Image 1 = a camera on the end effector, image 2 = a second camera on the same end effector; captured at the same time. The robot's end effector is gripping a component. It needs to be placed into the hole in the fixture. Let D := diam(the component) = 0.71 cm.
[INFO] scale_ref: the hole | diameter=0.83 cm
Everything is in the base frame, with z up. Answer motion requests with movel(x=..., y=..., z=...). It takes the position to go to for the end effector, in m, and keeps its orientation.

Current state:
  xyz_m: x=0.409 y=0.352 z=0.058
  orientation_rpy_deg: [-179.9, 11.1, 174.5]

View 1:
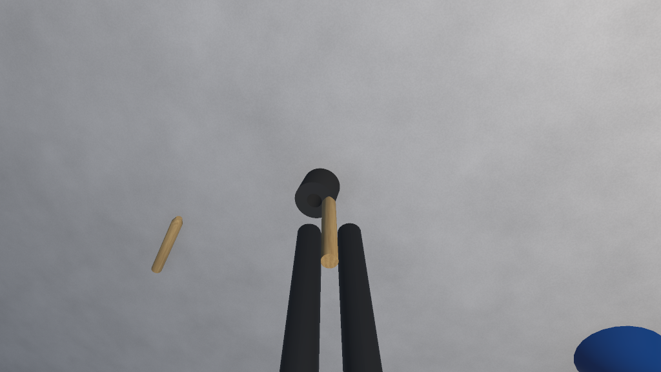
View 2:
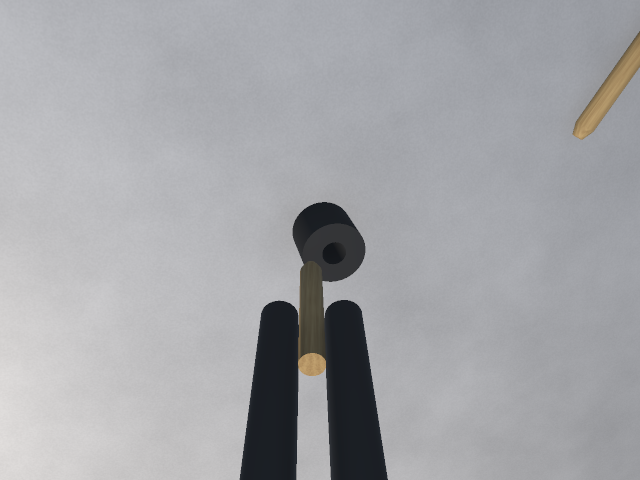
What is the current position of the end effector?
x=0.409 y=0.352 z=0.058

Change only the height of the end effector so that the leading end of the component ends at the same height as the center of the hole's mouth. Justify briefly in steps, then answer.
Now at x=0.409 y=0.352 z=0.058
Move by x=0.000 y=0.000 z=-0.003
x: 0.409 + 0.000 = 0.409
y: 0.352 + 0.000 = 0.352
z: 0.058 - 0.003 = 0.055
So: movel(x=0.409, y=0.352, z=0.055)
